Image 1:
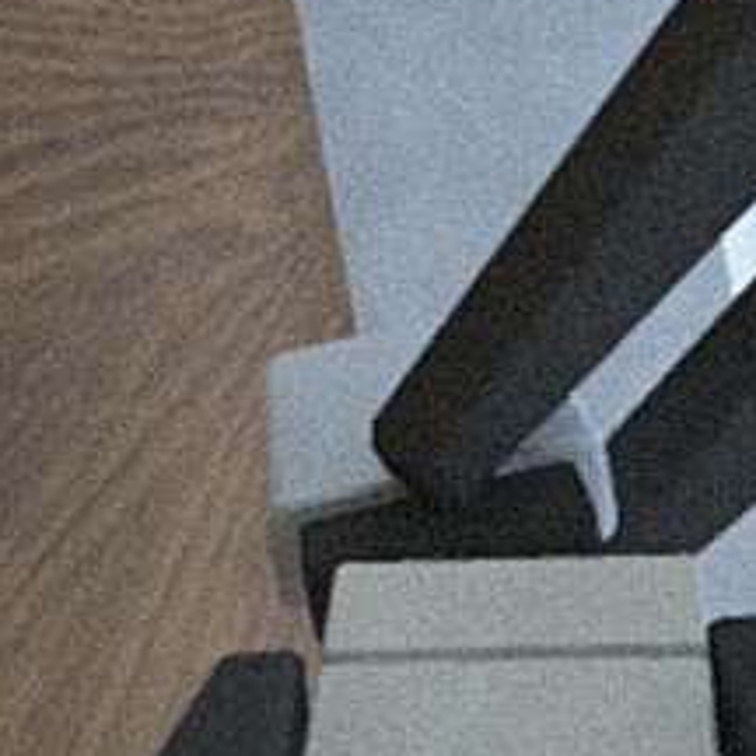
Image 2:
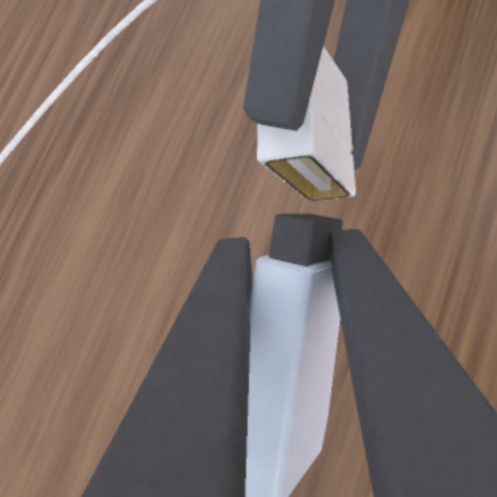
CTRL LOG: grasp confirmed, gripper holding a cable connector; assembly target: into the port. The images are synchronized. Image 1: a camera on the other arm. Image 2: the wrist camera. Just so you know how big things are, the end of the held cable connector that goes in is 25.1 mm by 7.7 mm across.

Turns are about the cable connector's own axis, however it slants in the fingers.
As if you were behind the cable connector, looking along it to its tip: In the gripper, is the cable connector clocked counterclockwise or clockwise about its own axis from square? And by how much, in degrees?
18° counterclockwise
